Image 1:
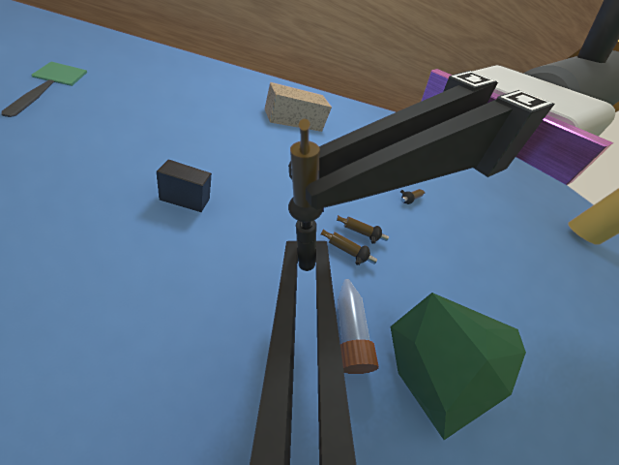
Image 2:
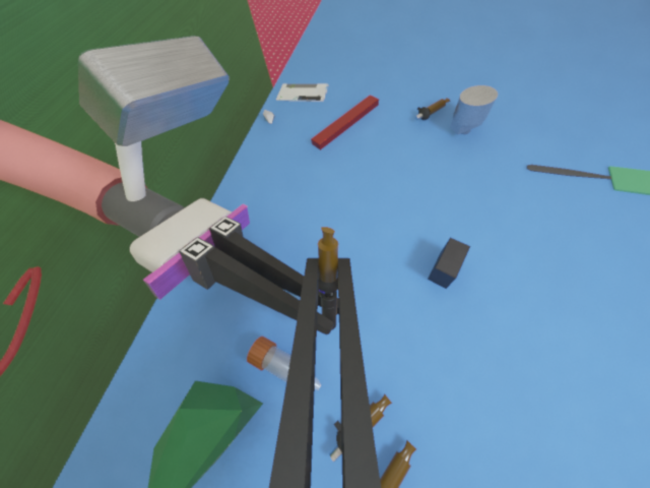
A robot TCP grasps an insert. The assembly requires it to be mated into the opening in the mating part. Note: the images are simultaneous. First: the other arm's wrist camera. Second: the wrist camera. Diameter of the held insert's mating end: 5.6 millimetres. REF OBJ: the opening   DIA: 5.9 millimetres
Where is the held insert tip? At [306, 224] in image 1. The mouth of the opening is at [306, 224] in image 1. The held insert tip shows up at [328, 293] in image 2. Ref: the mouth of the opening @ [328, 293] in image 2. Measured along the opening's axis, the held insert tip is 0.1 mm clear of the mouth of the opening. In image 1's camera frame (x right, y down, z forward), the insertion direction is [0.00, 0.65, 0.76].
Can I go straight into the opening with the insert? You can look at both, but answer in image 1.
Yes. It's lined up and straight, so push it straight in.
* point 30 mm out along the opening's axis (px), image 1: [305, 177]
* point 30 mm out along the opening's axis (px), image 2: [328, 261]
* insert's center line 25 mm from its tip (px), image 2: [328, 266]
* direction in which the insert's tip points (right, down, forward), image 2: [0.02, 0.75, 0.66]
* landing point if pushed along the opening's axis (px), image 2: [328, 293]
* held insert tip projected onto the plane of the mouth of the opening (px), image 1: [306, 224]
